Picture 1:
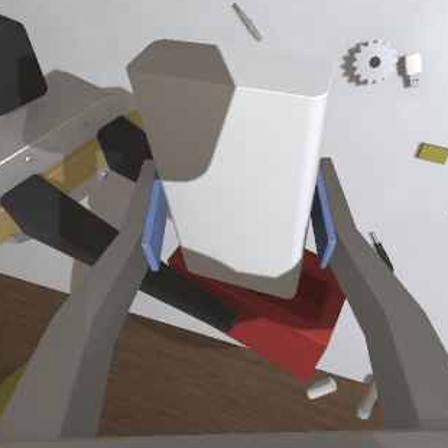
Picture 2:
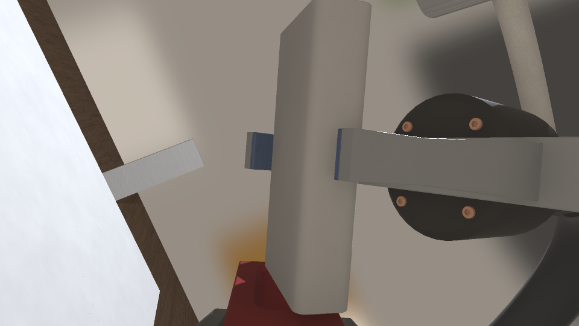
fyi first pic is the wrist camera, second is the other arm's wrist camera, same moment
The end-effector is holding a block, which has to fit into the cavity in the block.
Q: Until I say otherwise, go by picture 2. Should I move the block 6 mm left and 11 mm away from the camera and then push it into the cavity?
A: No. Swing the block's rear end 3° away from the camera, pivoting on its tip. Roll it 12° clockwise, as seen from its rear end. Then make that move, and push it straight in.

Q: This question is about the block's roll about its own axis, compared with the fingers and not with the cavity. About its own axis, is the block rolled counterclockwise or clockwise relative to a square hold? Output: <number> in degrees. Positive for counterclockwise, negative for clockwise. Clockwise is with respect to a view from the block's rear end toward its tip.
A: -19

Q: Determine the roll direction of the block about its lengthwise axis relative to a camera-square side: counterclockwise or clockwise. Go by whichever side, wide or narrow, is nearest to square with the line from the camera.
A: counterclockwise

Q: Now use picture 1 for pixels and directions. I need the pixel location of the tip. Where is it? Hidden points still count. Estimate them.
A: [243, 267]

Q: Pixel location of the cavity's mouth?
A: [271, 274]

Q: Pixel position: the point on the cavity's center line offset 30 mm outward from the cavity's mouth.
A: [277, 234]

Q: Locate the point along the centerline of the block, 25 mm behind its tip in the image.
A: [241, 231]

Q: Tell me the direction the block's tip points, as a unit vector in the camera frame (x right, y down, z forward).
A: [0.03, 0.68, 0.73]

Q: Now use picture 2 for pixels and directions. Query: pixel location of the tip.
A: [300, 284]

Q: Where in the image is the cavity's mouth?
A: [285, 284]

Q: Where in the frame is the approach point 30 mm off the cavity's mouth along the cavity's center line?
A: [290, 203]

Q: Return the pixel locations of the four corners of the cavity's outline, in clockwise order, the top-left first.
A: [261, 265], [303, 267], [317, 309], [259, 306]

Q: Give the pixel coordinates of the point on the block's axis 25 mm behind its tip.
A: [305, 212]

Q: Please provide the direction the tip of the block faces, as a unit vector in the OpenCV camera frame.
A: [-0.07, 1.00, 0.06]

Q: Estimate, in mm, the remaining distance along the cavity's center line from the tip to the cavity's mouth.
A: 4 mm

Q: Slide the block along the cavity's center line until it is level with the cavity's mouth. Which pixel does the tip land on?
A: [299, 294]

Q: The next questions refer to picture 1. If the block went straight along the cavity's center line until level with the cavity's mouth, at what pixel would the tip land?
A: [243, 271]
